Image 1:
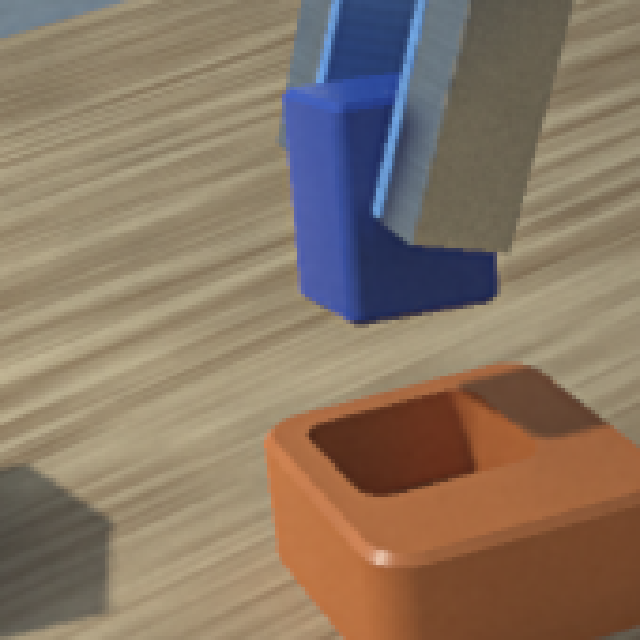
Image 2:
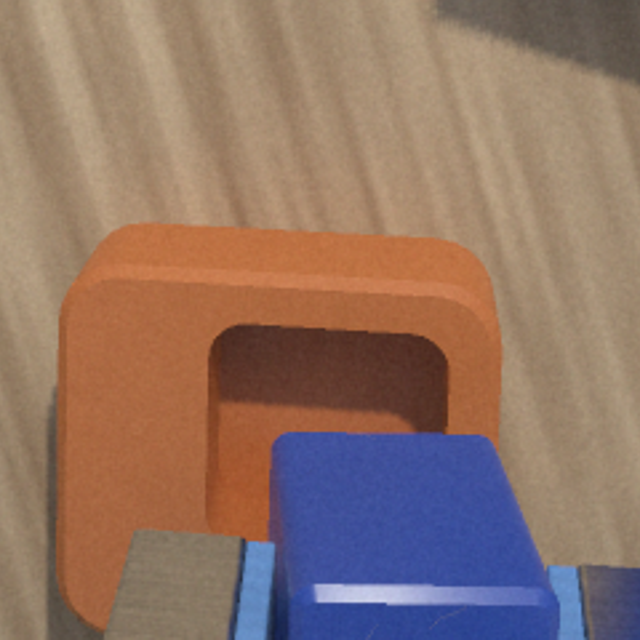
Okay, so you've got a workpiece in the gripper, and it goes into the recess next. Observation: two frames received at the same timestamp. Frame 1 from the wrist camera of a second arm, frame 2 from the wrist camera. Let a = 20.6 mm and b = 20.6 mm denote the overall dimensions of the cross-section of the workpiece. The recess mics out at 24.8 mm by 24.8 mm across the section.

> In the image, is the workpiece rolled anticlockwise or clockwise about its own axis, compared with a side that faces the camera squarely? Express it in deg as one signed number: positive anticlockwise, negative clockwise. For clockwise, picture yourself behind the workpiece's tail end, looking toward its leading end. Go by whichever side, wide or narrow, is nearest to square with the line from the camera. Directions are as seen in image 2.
-14

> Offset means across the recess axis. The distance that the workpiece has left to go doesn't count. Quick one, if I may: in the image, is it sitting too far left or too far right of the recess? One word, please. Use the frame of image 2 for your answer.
right

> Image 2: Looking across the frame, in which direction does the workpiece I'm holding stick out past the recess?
To the right.

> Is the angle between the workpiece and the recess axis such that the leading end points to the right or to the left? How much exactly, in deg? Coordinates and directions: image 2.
left, 8 deg

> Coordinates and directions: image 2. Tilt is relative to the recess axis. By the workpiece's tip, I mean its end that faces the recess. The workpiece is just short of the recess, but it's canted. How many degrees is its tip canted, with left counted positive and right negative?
+8°

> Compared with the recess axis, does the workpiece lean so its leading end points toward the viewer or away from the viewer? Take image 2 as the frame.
toward

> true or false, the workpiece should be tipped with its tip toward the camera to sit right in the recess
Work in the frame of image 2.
false

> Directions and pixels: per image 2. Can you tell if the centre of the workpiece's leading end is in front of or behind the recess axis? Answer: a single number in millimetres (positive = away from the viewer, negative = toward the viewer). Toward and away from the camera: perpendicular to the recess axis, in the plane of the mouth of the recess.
0.8

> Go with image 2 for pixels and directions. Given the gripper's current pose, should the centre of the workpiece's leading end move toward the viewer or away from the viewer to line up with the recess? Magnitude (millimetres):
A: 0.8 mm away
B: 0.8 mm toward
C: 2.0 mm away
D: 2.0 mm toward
B

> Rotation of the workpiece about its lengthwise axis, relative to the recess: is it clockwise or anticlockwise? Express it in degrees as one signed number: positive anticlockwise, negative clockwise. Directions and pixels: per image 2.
0
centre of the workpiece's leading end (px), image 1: [398, 300]
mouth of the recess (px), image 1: [420, 440]
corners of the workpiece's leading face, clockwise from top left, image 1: [305, 297], [436, 275], [494, 302], [357, 326]
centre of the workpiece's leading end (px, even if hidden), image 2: [378, 531]
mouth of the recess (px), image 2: [325, 443]
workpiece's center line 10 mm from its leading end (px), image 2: [392, 589]
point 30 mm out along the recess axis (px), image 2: [309, 578]
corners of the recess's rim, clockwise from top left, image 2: [209, 321], [451, 336], [441, 566], [204, 547]
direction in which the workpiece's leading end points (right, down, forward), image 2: [0.01, -0.21, 0.98]
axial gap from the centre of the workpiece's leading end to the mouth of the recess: 17.6 mm
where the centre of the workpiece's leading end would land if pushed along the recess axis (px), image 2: [381, 457]
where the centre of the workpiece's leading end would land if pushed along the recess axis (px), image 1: [409, 422]

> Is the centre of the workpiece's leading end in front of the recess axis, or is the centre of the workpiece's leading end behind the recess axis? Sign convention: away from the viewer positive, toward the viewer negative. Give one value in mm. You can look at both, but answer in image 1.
5.7
